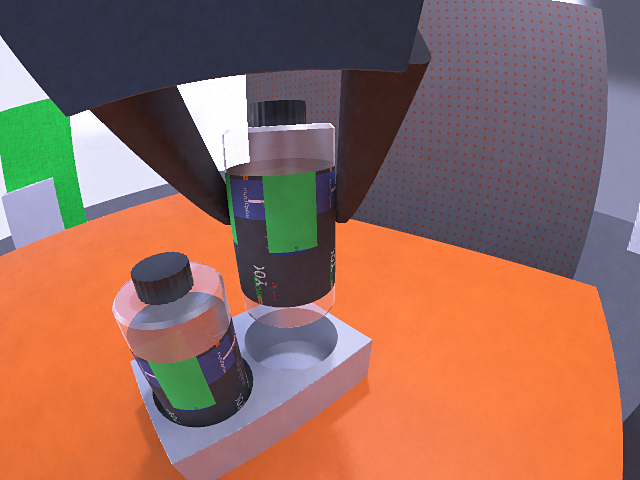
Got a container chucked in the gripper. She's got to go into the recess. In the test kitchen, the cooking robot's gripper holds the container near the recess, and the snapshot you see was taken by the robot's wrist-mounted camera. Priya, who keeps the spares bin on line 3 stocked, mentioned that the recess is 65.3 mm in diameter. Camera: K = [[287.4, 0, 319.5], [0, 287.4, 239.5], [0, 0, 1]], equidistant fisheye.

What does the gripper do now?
It's lined up and straight, so slide it straight in.

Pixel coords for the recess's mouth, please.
[290, 335]

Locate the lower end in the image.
[289, 300]

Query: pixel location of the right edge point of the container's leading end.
[331, 296]

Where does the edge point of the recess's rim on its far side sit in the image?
[288, 308]

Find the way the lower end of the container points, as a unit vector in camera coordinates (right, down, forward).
[0.02, 0.92, 0.40]

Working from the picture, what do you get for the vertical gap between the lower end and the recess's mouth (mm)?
31.0 mm

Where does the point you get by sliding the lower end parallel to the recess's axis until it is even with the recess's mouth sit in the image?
[292, 335]

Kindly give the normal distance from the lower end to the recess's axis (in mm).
1.5 mm

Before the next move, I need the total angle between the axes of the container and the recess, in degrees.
0.2°
